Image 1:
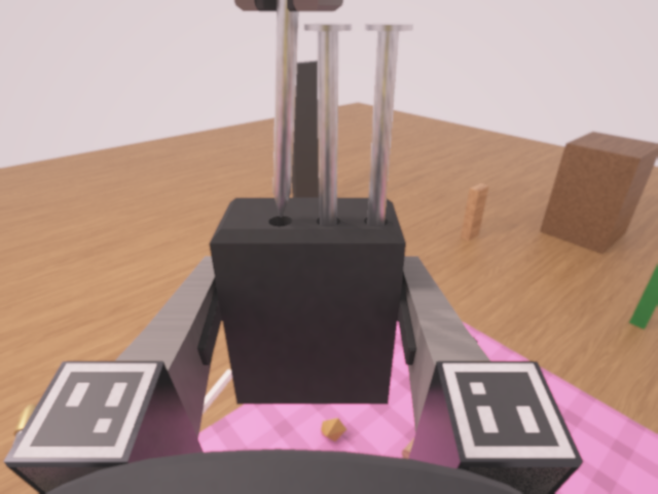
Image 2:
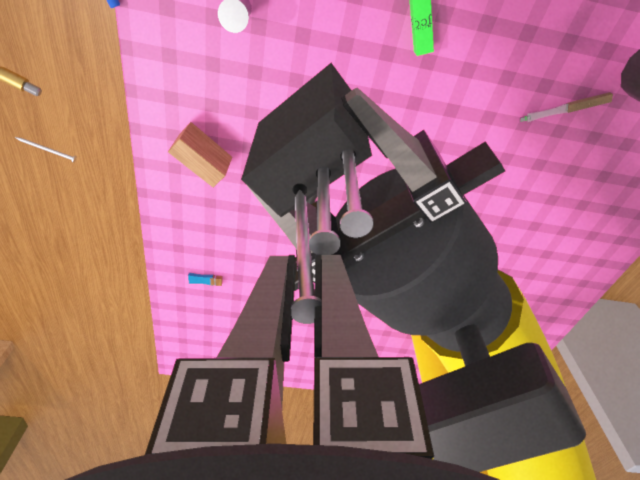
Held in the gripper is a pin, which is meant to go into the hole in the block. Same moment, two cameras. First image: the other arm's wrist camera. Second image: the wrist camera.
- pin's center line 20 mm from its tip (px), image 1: (283, 131)
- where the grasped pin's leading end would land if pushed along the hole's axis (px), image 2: (299, 189)
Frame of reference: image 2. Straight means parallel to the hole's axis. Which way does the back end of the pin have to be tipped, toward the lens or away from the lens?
Away from the lens
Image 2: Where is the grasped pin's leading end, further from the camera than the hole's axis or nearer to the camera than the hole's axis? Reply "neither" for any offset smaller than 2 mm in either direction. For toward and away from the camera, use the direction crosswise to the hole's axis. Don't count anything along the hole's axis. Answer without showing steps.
neither
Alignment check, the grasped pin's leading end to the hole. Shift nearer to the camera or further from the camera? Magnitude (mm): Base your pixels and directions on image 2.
0 mm
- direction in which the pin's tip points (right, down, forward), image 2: [-0.07, -0.59, 0.81]
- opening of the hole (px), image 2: (299, 189)
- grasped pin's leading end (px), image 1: (281, 216)
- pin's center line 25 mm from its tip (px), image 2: (302, 227)
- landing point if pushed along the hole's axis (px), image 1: (281, 220)
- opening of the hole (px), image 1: (280, 221)
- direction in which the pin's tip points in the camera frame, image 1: [-0.09, 0.86, 0.51]
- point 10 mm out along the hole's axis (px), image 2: (298, 204)
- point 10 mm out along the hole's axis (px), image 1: (277, 181)
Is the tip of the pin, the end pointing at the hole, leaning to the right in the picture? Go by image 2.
No
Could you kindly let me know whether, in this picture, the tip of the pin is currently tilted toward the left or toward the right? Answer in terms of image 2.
The tip is tilted toward the left.
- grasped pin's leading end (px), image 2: (299, 190)
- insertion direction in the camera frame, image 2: [0.00, -0.63, 0.78]
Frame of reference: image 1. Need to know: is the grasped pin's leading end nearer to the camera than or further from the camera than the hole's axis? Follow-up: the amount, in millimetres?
0 mm
